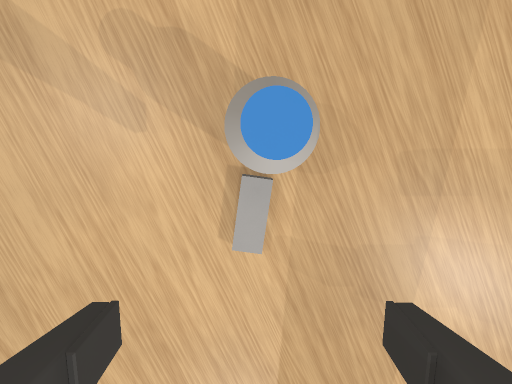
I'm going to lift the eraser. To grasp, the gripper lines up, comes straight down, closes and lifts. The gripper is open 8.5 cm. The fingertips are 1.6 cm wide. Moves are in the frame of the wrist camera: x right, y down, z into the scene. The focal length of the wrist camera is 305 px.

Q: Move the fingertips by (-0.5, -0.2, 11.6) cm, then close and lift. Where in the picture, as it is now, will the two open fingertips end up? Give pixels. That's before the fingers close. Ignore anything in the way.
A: (186, 248) and (307, 249)

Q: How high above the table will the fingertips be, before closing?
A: 0.7 cm

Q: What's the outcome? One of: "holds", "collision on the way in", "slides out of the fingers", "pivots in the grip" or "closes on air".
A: holds
